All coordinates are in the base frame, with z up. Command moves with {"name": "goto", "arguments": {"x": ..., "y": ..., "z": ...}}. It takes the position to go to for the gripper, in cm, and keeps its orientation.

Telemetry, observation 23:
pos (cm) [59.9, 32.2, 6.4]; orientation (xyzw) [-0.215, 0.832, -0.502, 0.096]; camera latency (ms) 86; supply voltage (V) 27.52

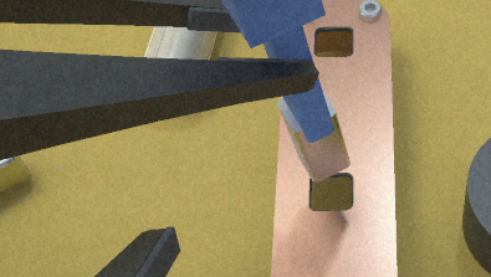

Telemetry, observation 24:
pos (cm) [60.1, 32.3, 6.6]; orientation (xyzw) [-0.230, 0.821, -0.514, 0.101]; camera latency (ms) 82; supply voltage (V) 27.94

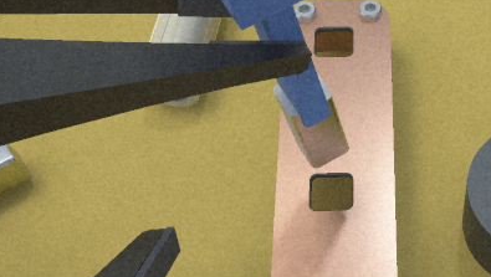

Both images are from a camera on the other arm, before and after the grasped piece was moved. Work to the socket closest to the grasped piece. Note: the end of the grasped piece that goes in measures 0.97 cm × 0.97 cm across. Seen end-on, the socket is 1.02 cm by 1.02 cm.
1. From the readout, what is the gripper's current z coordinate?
6.6

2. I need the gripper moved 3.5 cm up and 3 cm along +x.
{"name": "goto", "arguments": {"x": 63.1, "y": 32.3, "z": 10.1}}
